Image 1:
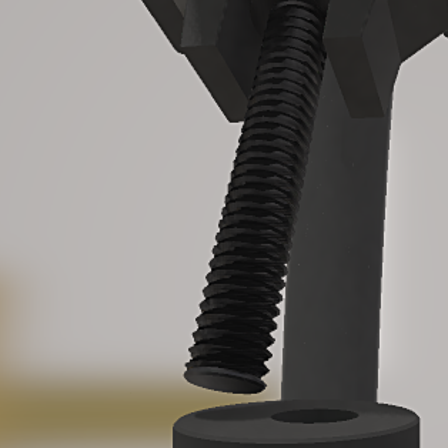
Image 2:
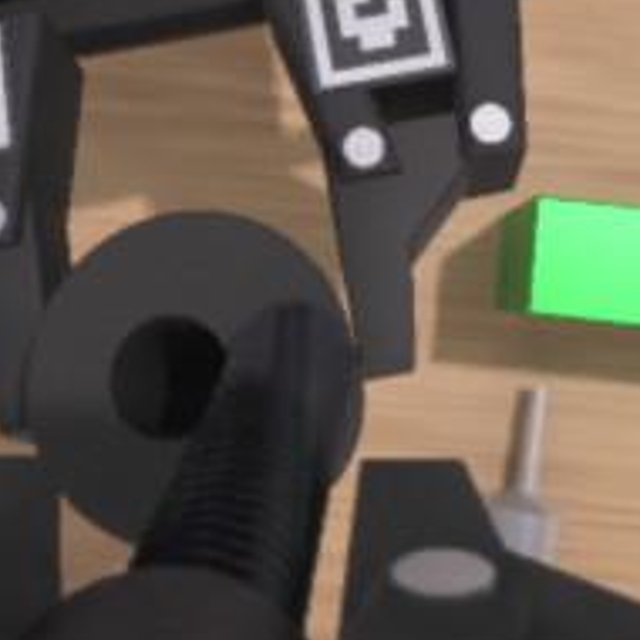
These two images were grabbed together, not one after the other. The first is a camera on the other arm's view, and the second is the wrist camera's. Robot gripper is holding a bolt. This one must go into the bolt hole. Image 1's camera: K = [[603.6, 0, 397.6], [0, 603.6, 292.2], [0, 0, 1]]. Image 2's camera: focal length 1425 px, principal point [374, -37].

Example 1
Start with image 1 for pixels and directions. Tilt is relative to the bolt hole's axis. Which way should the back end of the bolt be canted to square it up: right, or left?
It should be canted left.

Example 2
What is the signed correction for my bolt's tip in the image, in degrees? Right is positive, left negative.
10°

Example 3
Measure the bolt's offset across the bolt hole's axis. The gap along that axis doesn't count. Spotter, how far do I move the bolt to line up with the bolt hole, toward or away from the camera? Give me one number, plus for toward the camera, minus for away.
+3.5 mm

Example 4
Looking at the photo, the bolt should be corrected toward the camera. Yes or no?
Yes

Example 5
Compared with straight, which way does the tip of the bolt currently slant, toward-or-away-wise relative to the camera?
Toward the camera

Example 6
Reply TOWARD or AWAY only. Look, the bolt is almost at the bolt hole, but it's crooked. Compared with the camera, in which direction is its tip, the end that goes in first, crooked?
TOWARD

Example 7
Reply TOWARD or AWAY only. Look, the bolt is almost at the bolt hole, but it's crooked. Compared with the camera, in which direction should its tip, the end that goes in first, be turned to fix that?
AWAY

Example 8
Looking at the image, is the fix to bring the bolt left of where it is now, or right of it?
The fix is to bring it right.

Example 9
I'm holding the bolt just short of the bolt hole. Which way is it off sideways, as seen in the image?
Left.

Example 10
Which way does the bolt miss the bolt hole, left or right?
left
